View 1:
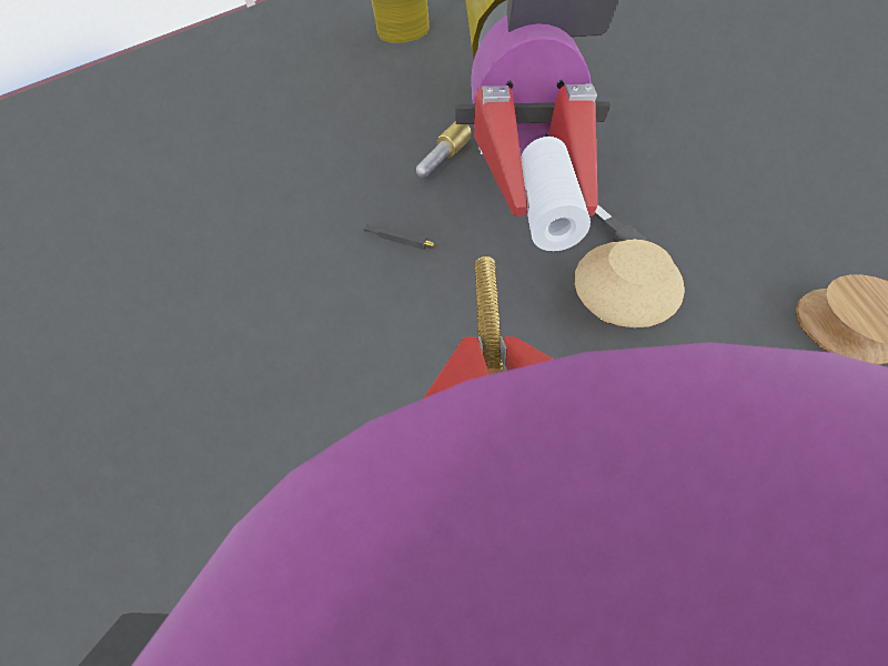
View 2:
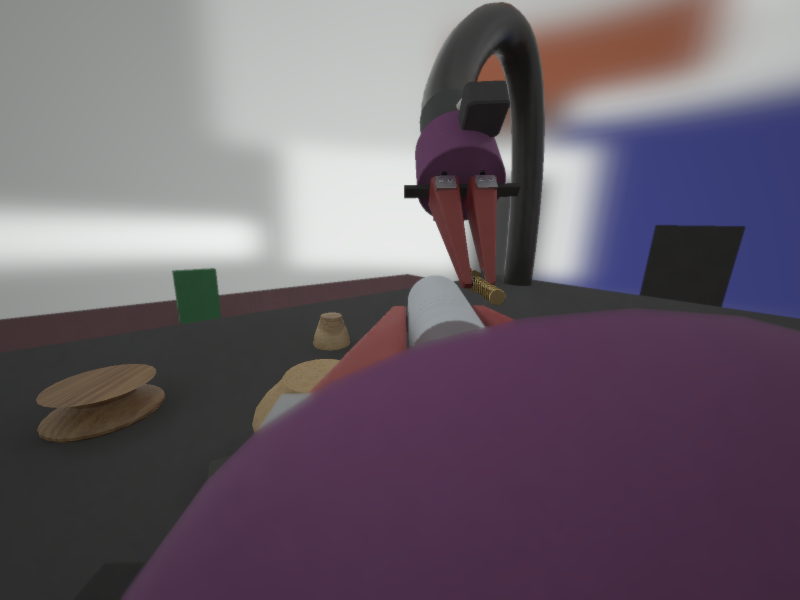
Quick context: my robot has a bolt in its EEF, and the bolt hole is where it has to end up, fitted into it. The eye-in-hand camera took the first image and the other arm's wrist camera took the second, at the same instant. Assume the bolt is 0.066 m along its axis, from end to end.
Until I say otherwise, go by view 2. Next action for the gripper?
Tilt the bolt's tail end 5° toward the top of the picture, pivoting on its tip. Move the bolt 38.2 mm left and 3.2 mm toward the top of the picture. Then push it straight in.
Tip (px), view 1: (485, 262)
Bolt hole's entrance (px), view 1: (560, 229)
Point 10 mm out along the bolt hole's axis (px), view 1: (563, 243)
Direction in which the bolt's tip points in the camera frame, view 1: [0.02, -0.88, 0.48]
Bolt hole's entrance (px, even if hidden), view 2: (434, 301)
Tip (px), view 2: (497, 297)
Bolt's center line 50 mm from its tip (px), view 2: (476, 283)
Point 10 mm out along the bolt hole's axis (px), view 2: (433, 296)
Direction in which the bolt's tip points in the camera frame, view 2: [-0.01, 0.22, -0.98]
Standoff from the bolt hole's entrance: 19.1 mm
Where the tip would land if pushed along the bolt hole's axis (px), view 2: (508, 308)
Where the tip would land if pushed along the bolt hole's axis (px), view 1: (483, 236)
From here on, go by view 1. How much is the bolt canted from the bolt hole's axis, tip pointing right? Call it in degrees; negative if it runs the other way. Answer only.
1
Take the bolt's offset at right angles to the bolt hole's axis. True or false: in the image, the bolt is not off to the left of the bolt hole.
False
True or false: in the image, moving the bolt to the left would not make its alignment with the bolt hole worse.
False
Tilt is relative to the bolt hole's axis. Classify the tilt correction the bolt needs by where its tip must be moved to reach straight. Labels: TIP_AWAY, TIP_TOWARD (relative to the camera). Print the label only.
TIP_AWAY
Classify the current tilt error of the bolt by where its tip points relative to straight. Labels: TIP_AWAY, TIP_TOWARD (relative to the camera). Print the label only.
TIP_TOWARD
